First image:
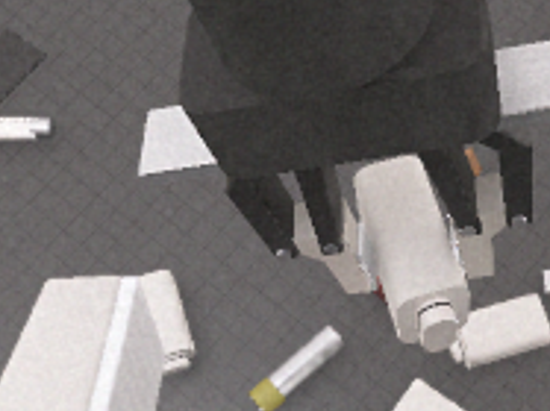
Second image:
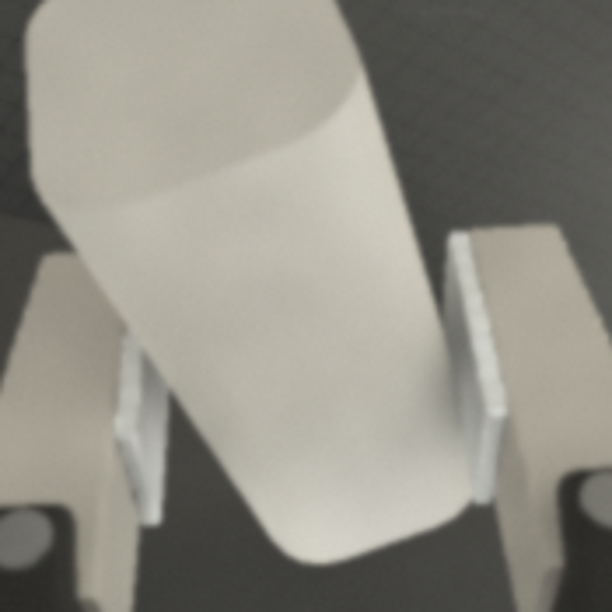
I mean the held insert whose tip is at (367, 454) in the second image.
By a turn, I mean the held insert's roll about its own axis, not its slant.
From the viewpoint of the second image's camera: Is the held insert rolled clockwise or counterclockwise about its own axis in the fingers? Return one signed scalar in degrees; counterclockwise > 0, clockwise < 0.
10
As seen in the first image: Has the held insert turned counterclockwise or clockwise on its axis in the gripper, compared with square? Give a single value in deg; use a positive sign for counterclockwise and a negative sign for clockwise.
-10
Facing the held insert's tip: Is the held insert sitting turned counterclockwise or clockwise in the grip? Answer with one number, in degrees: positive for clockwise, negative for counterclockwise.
10
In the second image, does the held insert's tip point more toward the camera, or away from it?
Away
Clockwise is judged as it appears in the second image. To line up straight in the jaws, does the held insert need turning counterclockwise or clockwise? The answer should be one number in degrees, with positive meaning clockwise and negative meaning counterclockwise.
10
